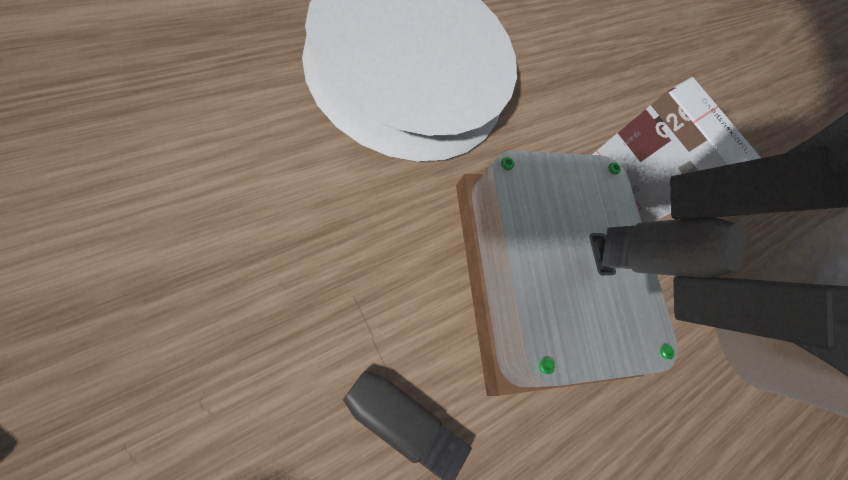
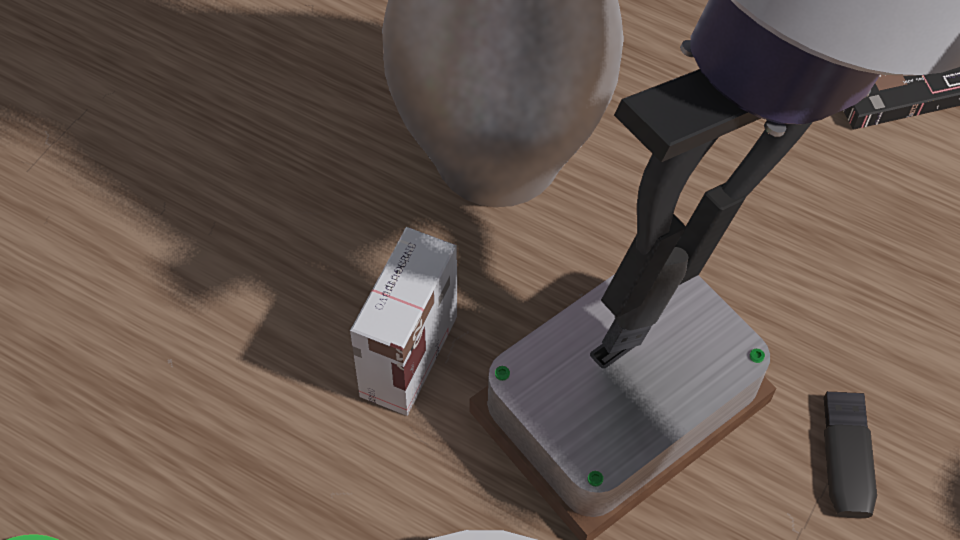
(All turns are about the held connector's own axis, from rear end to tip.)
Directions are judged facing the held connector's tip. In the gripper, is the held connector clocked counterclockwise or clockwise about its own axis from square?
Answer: counterclockwise
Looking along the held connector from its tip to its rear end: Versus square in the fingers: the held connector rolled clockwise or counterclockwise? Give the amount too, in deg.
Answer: 12.3° counterclockwise
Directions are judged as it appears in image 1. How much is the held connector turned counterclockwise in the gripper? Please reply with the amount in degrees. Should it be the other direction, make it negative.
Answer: -12.3
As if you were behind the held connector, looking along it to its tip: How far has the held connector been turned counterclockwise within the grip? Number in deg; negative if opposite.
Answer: -12.3
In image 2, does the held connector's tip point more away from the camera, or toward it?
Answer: away
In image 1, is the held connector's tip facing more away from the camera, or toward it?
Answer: away
